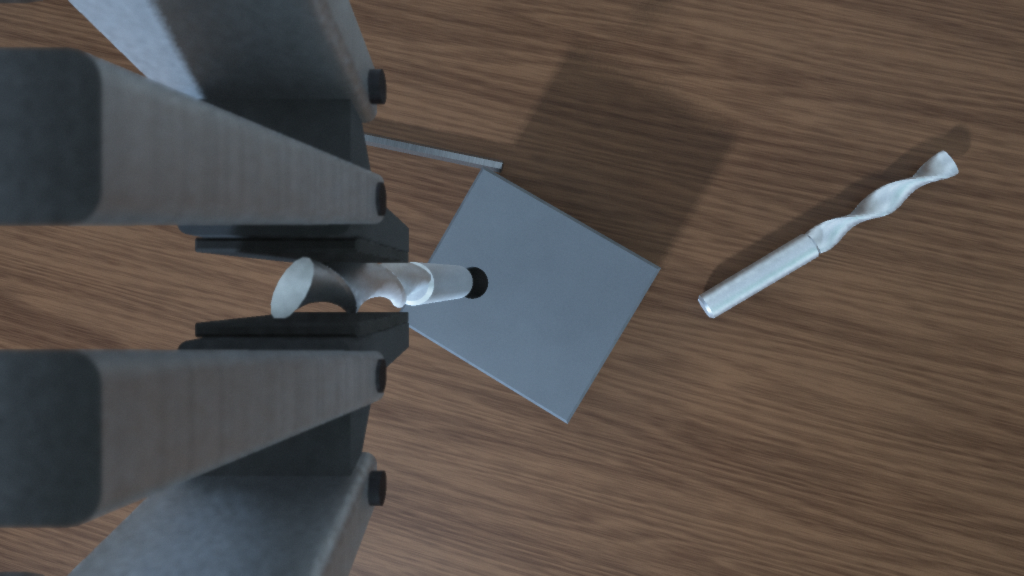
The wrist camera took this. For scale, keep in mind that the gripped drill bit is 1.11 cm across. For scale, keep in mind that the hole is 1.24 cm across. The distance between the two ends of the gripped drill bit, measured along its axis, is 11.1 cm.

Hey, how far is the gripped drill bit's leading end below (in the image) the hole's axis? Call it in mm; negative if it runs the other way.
-0.2
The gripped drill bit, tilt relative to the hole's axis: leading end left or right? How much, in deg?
right, 1 deg
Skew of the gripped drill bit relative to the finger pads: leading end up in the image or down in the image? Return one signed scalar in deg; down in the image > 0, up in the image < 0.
-1
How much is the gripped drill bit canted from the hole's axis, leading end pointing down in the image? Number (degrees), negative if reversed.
-1
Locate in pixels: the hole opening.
[472, 282]
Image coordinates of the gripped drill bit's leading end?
[457, 281]
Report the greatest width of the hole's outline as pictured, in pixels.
32 px
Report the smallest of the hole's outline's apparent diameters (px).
31 px
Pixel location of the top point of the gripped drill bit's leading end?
[457, 268]
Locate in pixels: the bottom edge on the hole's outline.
[472, 298]
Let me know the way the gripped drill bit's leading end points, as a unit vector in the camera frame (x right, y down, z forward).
[0.13, -0.02, 0.99]
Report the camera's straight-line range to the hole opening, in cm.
23.7 cm
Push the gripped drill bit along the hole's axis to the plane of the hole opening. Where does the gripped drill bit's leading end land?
[474, 282]
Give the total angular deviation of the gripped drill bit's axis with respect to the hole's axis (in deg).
1 deg
